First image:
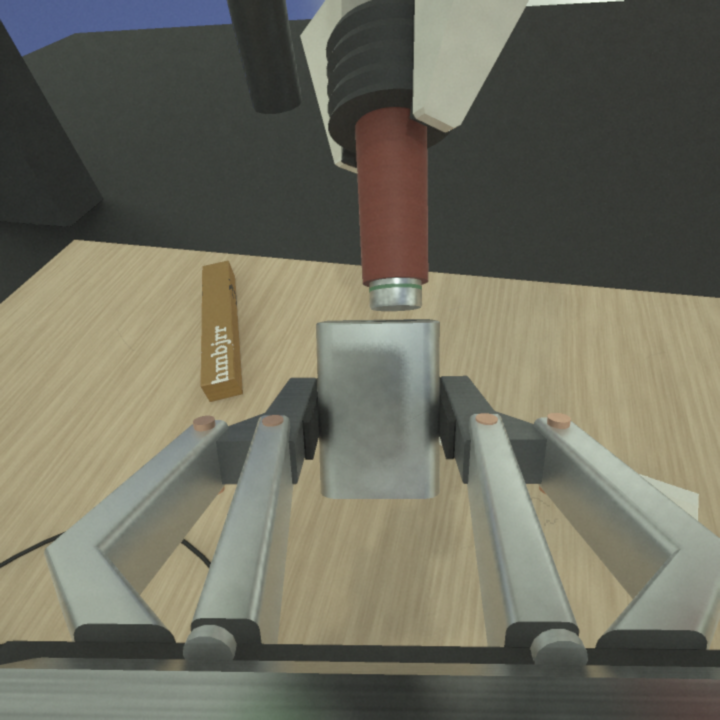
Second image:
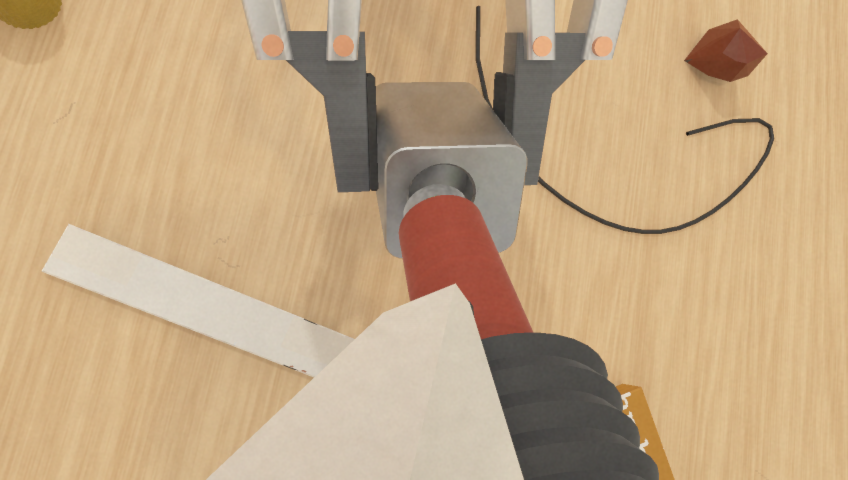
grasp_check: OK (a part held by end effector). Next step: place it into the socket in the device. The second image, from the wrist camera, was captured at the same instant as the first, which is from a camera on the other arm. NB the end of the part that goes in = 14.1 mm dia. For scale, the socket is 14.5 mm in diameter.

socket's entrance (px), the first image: (389, 320)
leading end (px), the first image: (395, 308)
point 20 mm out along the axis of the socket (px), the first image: (388, 244)
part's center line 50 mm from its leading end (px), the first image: (390, 124)
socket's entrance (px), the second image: (441, 195)
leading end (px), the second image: (435, 210)
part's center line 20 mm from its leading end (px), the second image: (454, 273)
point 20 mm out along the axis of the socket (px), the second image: (460, 245)
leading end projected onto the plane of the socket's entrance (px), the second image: (432, 202)
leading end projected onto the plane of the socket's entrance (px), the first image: (396, 320)
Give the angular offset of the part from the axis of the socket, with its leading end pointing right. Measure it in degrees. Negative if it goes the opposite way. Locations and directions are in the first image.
1
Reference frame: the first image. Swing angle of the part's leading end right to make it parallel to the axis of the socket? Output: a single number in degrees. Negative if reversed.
-1
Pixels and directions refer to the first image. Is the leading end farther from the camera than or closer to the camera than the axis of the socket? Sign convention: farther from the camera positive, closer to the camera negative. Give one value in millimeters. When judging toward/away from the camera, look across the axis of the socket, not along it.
1.7
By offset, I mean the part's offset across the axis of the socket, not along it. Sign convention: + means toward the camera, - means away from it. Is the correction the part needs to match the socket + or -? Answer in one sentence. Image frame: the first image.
The correction is +.
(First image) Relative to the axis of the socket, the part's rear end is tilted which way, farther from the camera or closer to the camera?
farther
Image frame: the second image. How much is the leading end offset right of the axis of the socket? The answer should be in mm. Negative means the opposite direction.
-2.3
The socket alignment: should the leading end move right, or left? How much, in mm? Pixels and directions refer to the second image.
right, 2.3 mm
